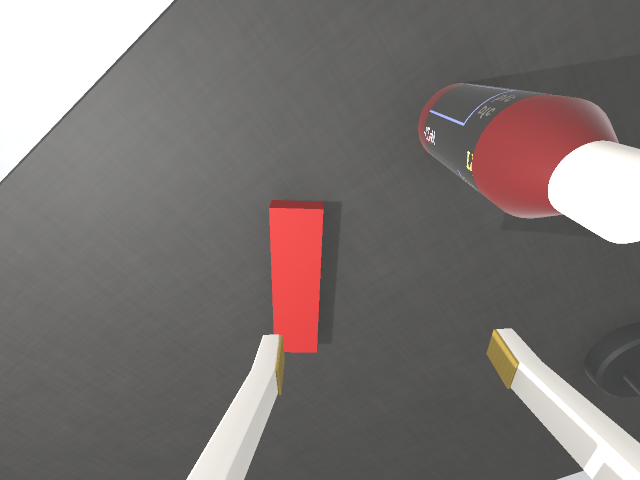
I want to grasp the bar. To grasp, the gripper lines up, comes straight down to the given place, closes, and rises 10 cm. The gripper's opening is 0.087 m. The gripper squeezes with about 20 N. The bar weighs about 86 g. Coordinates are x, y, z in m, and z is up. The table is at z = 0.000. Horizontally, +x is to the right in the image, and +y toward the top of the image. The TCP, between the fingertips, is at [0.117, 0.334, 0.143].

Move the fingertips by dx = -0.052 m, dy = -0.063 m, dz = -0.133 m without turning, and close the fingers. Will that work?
Yes

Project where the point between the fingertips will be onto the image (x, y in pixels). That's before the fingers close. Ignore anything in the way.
[289, 283]

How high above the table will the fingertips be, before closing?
0.010 m

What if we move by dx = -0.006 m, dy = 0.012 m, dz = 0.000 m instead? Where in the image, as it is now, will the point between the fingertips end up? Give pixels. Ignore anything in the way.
[375, 322]

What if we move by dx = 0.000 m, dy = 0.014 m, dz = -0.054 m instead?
[370, 251]

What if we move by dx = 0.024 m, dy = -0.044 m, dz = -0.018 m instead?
[416, 379]

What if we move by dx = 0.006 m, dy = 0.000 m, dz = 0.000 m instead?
[401, 344]

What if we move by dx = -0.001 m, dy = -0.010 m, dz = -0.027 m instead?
[373, 318]

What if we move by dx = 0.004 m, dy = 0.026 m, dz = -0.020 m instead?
[391, 265]

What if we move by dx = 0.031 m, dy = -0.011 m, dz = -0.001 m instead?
[453, 360]
